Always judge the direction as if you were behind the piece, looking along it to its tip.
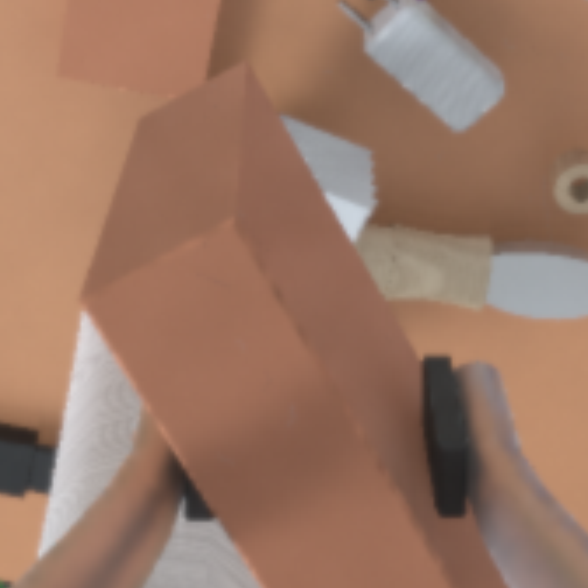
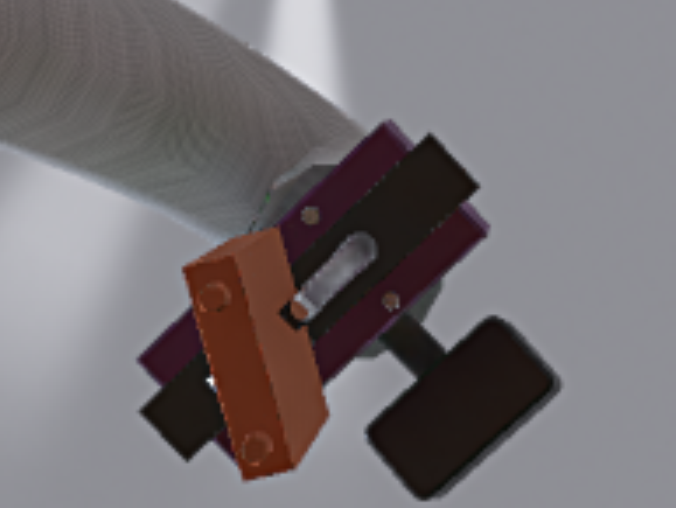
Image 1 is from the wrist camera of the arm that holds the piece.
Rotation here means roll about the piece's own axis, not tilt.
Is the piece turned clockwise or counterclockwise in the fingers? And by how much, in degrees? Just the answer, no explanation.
29° counterclockwise
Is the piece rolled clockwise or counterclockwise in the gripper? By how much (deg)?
29° counterclockwise
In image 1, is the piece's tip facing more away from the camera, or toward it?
Away
